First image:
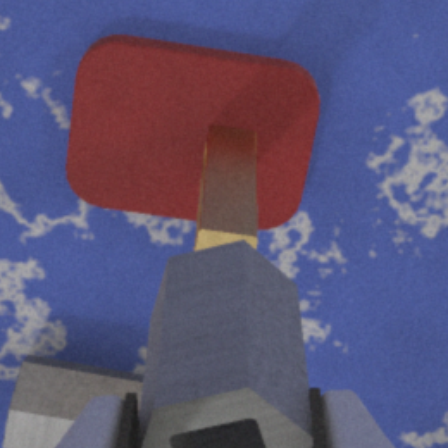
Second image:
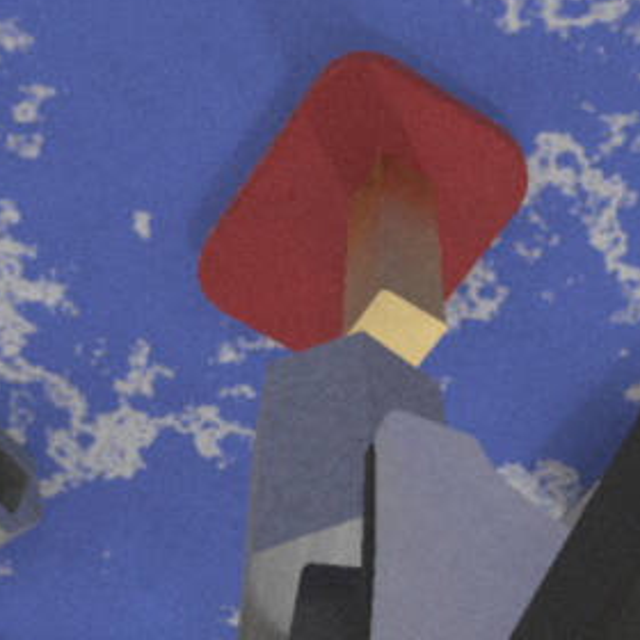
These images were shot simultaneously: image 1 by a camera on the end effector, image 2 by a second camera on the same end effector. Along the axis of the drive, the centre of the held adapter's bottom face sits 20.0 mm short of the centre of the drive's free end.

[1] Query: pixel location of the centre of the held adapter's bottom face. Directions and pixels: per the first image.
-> (223, 300)

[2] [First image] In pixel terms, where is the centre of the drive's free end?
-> (224, 258)

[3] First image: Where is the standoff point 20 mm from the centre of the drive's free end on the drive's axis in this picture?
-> (220, 335)

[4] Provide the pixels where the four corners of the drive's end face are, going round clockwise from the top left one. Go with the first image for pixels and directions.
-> (199, 228), (258, 237), (248, 287), (190, 279)

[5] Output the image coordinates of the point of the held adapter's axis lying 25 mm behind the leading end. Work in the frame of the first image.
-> (223, 437)

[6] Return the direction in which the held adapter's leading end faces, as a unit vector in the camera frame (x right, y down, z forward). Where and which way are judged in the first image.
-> [-0.04, -0.39, 0.92]

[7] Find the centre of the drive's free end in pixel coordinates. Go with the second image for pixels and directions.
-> (393, 336)

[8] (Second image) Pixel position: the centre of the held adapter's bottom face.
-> (345, 414)

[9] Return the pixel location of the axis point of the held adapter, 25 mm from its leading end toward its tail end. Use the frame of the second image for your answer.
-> (351, 586)

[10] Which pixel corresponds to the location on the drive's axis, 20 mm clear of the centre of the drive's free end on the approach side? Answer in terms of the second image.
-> (395, 437)

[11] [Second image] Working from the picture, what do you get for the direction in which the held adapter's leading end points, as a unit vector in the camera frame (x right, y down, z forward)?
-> [-0.08, -0.34, 0.94]

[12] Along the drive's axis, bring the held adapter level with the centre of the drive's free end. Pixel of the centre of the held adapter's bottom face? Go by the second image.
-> (350, 315)

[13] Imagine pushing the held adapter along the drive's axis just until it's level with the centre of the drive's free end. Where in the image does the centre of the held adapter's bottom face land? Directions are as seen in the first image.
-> (226, 226)

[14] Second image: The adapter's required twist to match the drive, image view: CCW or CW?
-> CW

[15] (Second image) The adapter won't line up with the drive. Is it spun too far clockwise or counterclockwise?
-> It's spun 24° too far counterclockwise.

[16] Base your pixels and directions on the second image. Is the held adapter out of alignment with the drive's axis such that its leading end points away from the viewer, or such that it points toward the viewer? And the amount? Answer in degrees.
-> 0 degrees

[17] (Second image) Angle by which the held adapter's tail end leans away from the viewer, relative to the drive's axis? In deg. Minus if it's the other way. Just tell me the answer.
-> 0

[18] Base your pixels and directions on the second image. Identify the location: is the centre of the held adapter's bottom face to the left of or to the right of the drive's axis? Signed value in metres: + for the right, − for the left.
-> -0.0052

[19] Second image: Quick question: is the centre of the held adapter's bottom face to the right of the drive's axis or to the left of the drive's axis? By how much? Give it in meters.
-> Left, 0.0052 m

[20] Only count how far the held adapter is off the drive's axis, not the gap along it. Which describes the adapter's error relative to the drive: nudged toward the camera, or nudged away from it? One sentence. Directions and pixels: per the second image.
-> It's nudged toward the camera.

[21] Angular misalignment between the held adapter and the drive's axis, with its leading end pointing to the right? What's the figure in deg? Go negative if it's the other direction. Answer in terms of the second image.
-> -3

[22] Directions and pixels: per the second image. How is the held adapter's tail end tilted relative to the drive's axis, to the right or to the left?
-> Right
